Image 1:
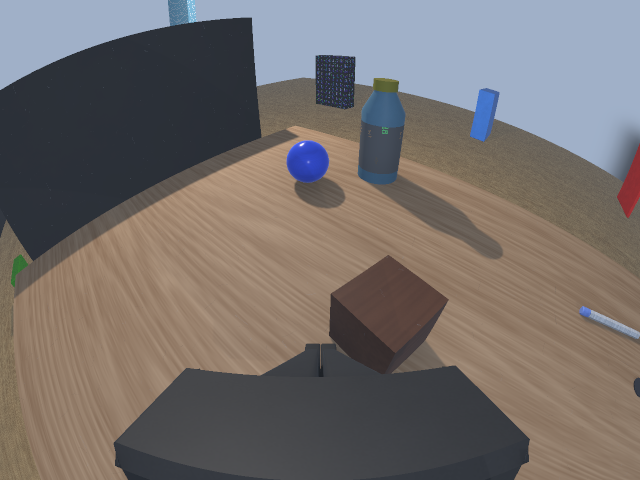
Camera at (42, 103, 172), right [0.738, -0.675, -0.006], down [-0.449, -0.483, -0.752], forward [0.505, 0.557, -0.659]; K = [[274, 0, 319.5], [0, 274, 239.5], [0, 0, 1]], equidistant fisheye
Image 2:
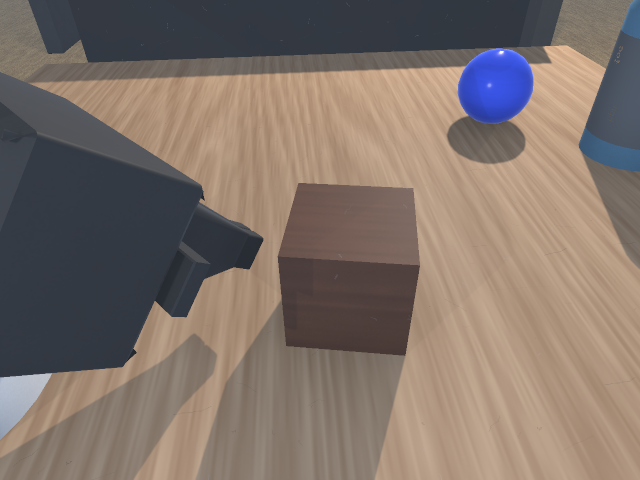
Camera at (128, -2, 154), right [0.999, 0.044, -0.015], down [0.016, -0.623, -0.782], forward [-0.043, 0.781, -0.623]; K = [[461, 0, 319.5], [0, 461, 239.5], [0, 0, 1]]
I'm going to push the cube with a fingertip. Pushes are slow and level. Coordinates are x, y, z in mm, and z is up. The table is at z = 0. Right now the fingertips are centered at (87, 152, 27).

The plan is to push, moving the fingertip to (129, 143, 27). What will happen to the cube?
It slides along with almost no turn.

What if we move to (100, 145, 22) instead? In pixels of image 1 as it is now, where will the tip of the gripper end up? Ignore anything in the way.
(344, 353)
